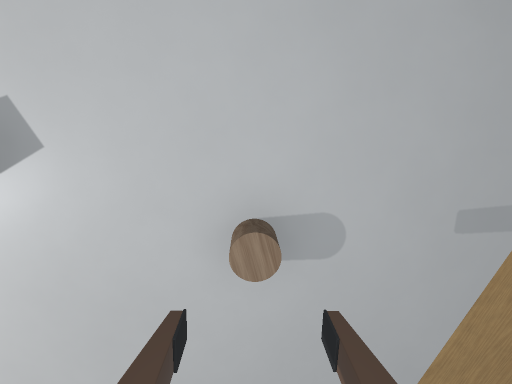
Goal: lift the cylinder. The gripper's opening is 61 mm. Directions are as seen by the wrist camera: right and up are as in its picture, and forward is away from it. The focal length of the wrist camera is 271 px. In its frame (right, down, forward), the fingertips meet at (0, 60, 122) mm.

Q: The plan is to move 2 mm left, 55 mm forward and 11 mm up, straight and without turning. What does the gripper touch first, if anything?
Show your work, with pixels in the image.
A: Path of the gripper's tip: (255, 324) to (252, 266)
Height above the table: 105 mm to 49 mm
Nothing is in the way.
Answer: Nothing

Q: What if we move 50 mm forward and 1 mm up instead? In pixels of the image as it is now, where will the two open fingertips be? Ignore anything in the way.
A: (207, 283) and (302, 284)

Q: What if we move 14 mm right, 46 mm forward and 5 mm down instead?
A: (229, 295) and (327, 296)

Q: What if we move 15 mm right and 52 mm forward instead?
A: (232, 284) and (326, 285)

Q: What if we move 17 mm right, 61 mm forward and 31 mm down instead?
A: (235, 325) and (325, 325)

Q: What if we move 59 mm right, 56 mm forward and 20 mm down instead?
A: (299, 313) and (391, 313)
